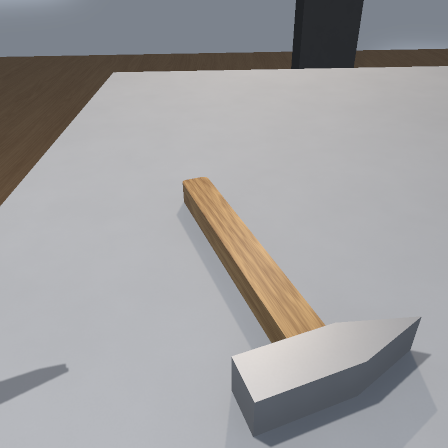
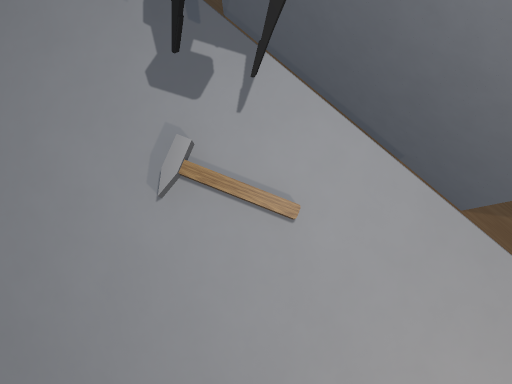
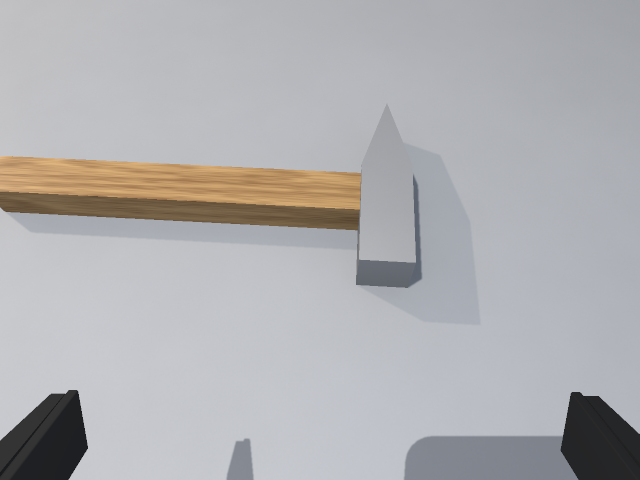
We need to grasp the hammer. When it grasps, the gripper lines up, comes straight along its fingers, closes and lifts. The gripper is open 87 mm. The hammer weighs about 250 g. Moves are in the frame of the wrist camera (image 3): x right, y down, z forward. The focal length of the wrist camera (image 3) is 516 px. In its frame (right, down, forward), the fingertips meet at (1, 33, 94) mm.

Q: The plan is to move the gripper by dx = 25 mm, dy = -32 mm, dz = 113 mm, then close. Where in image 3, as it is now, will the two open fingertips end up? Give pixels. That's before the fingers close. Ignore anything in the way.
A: (274, 240) and (491, 240)

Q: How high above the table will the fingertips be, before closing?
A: 11 mm

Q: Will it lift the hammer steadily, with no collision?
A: Yes
